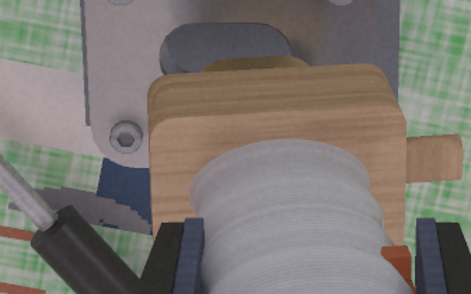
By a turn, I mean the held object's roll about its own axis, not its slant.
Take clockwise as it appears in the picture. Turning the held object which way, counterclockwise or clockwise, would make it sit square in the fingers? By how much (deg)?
0.0°
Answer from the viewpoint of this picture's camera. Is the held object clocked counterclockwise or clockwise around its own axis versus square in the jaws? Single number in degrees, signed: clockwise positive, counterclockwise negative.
0.0
